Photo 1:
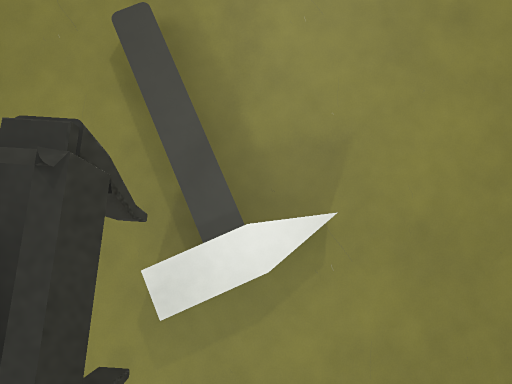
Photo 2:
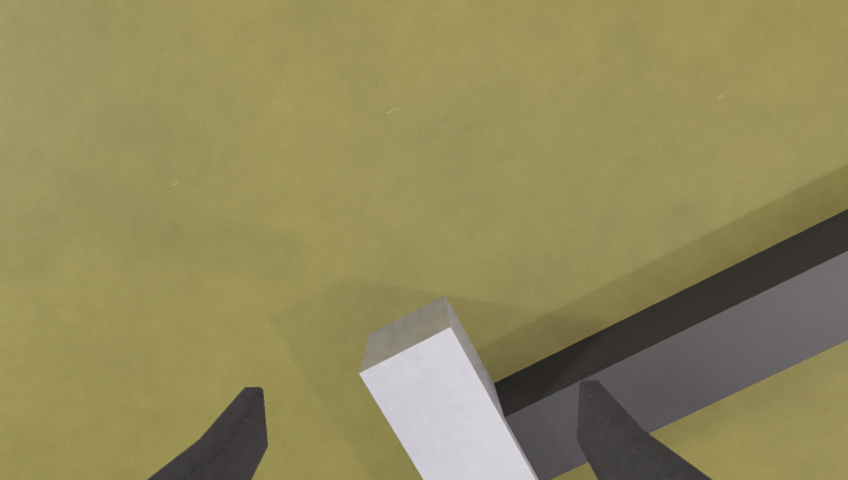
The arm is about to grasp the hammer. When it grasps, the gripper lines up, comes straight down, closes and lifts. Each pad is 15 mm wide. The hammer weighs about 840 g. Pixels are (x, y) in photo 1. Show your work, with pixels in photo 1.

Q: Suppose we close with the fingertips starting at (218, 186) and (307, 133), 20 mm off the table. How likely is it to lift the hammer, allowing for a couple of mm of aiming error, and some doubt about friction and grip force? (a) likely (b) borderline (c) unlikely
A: Way in: a finger hits the hammer at (212, 176).
Answer: c
